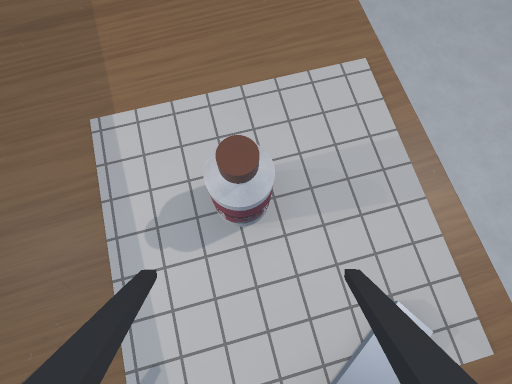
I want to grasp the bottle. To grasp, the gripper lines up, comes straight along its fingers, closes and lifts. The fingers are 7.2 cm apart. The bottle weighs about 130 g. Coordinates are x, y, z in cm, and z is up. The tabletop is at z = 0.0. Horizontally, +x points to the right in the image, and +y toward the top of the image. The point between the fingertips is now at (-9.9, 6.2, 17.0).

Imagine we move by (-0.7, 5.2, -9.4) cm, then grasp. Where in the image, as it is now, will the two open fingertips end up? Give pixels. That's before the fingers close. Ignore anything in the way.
(190, 202) and (292, 202)

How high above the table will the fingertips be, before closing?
7.6 cm

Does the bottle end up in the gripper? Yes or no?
No

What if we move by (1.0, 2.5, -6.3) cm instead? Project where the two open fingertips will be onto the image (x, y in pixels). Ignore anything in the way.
(206, 234) and (327, 234)

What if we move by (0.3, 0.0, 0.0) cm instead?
(163, 273) and (351, 273)

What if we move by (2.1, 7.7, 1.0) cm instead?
(217, 84) and (387, 85)
